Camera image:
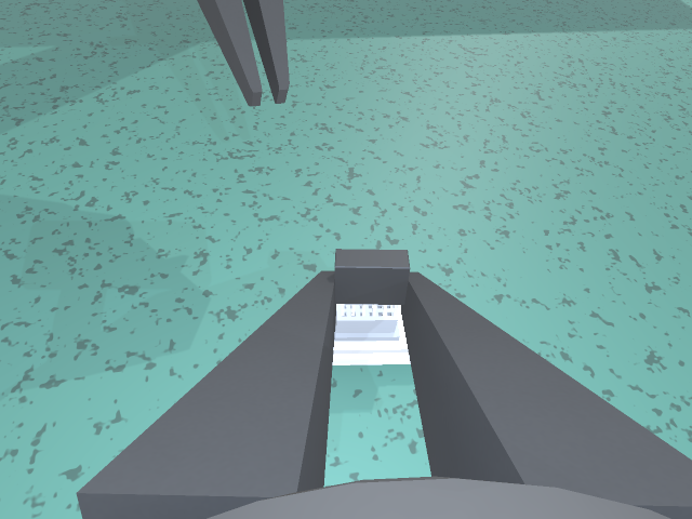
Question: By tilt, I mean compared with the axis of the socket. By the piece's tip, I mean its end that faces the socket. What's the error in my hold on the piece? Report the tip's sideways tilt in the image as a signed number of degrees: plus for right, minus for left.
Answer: 5°
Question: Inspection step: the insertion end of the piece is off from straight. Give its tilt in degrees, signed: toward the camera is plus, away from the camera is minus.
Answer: 3°
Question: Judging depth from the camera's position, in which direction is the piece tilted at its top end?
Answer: Away from the camera's position
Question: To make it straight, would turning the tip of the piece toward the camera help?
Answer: No
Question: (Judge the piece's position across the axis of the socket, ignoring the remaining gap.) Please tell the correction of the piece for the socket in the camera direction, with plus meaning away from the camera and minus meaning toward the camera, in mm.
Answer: +11.0 mm
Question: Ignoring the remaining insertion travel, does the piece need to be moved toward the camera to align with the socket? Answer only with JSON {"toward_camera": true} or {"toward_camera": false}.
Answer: {"toward_camera": false}
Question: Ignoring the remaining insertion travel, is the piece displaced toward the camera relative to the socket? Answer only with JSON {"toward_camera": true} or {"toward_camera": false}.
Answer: {"toward_camera": true}
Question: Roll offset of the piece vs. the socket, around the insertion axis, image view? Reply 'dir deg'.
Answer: cw 4
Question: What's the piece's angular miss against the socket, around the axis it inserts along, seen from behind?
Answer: 4 degrees clockwise
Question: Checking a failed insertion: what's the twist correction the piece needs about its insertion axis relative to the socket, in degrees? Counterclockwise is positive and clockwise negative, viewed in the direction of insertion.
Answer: 4°
